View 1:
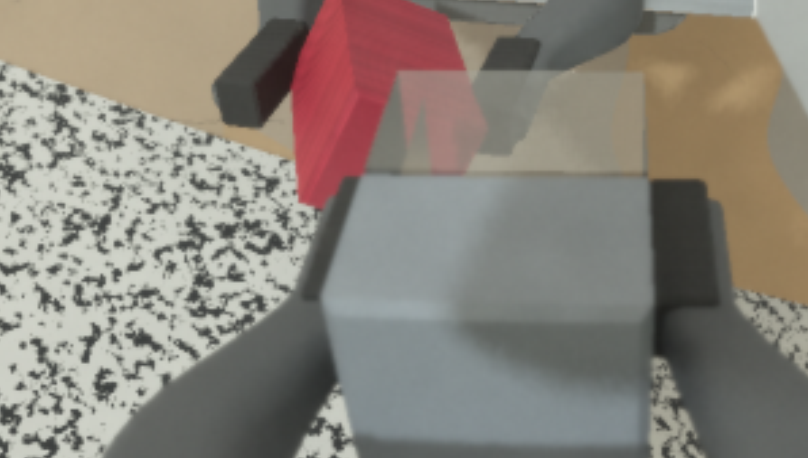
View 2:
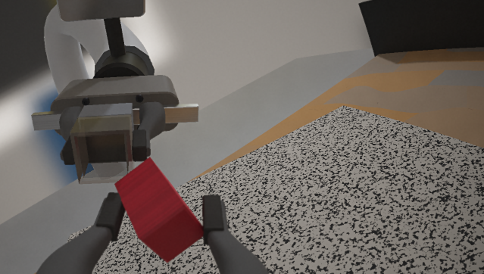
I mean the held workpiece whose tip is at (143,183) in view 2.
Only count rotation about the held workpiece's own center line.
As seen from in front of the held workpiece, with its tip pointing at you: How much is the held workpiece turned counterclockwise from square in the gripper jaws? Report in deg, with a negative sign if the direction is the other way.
-30
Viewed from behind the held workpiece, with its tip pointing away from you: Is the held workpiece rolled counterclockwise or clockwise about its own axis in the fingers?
Counterclockwise
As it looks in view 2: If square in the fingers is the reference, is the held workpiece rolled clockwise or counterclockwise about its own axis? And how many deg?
30° counterclockwise
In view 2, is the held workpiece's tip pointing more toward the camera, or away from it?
Away
